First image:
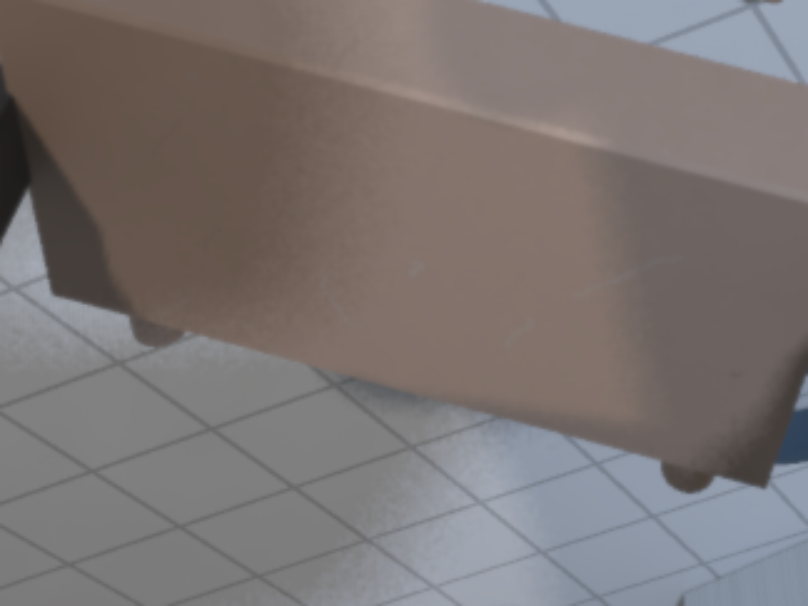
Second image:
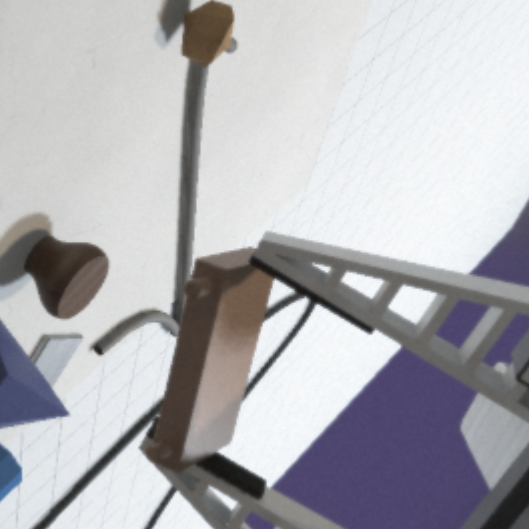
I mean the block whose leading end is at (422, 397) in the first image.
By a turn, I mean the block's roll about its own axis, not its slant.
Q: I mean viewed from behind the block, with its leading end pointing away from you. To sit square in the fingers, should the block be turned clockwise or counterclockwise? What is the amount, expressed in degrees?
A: counterclockwise, 17°
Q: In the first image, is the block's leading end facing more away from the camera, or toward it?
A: away
